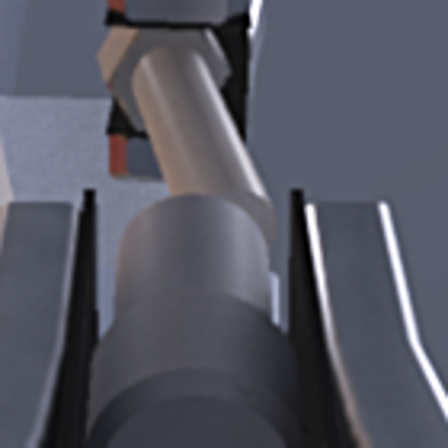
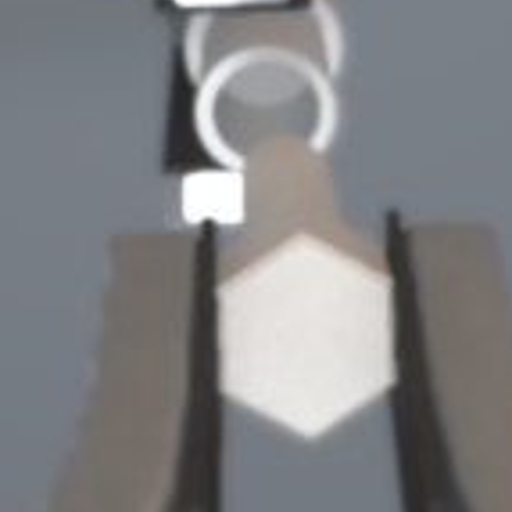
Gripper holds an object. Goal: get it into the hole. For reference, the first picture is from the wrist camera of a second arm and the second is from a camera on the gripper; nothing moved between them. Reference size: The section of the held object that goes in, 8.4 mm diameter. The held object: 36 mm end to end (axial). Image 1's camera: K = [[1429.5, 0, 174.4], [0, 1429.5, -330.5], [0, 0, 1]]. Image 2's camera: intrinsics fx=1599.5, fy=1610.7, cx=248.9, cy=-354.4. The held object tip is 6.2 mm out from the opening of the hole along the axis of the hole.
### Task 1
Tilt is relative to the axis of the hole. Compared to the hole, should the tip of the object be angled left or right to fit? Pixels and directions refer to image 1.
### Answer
Left.
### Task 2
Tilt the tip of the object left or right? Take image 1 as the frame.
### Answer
Left
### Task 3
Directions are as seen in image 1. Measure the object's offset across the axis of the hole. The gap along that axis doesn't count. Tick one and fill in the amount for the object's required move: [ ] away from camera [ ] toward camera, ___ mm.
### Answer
Toward camera, 1.6 mm
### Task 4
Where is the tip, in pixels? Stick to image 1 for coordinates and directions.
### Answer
(232, 231)
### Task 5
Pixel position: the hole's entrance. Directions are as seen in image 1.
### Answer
(192, 260)
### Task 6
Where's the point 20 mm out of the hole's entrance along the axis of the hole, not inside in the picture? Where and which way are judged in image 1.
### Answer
(189, 133)
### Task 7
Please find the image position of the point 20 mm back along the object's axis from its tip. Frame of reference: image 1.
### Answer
(186, 118)
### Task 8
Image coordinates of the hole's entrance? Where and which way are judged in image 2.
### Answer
(266, 112)
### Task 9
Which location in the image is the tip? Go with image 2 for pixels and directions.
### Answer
(284, 181)
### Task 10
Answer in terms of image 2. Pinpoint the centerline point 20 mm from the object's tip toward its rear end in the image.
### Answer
(295, 257)
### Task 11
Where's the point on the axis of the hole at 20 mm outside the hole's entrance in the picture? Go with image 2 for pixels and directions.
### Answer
(270, 223)
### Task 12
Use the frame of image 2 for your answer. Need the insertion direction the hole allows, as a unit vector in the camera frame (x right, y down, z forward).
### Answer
[-0.01, -0.18, 0.98]
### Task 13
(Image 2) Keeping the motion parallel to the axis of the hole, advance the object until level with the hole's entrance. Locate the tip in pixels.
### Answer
(282, 148)
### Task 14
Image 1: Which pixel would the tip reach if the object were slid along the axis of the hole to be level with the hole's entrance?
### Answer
(235, 275)
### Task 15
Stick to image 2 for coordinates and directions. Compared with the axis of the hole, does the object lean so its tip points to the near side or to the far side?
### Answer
Far side
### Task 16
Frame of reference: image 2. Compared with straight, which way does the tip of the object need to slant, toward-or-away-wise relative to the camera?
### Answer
Toward the camera
